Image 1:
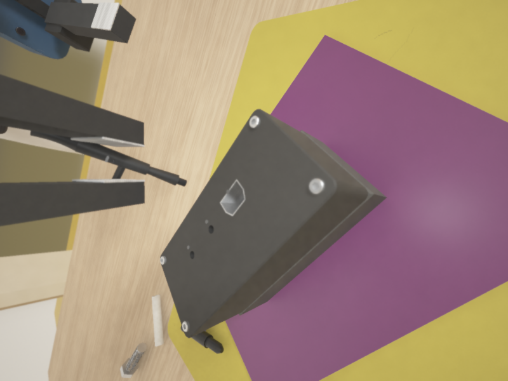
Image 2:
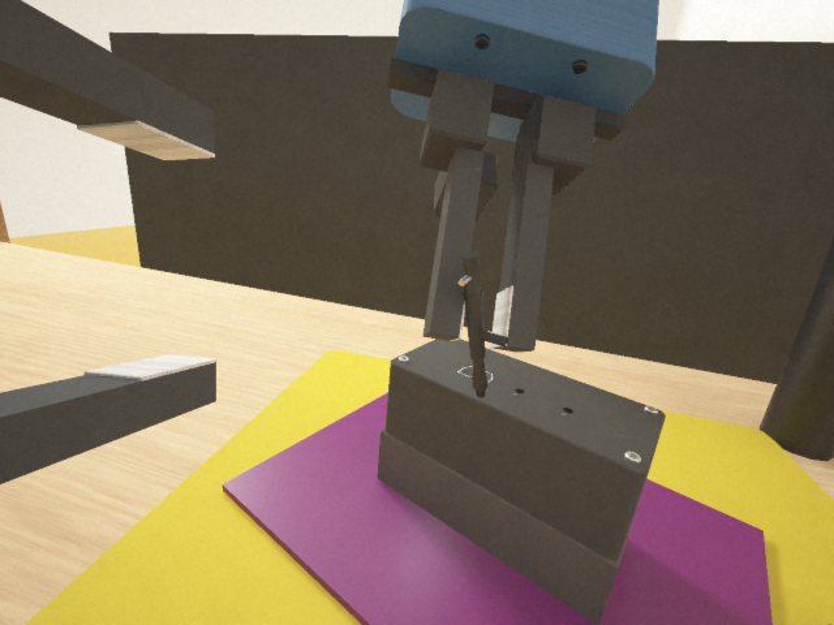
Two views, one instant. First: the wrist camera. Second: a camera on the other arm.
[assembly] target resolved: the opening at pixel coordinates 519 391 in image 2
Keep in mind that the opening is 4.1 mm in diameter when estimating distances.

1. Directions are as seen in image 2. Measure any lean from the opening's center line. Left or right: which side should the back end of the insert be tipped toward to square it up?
Right

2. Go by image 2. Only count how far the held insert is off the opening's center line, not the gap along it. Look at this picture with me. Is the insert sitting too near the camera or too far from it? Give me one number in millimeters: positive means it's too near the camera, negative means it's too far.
+22 mm

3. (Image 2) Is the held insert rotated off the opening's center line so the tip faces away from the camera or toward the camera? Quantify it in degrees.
away, 15.4°

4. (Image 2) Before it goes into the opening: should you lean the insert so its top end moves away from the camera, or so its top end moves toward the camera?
away

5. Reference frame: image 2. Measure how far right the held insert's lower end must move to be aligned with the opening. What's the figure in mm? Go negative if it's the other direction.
15

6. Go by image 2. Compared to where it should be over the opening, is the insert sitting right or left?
left

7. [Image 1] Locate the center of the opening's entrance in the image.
[211, 229]

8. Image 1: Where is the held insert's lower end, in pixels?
[185, 183]

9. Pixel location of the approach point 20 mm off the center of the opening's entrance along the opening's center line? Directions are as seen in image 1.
[172, 232]

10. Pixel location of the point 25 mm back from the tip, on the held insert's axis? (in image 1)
[133, 164]

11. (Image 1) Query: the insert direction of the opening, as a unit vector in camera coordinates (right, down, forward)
[0.65, 0.08, 0.75]

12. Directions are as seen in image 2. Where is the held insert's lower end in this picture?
[480, 394]

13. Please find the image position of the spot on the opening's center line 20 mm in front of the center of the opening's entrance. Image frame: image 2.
[527, 348]

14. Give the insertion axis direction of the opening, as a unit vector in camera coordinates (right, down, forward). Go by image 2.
[-0.09, 0.94, 0.32]

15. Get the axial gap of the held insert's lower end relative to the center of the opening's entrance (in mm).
7 mm

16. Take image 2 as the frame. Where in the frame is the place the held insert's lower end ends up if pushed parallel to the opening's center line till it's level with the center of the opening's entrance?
[478, 409]

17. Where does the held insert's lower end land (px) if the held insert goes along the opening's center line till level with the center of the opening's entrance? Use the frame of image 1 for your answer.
[196, 184]

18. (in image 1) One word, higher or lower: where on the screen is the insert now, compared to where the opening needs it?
higher
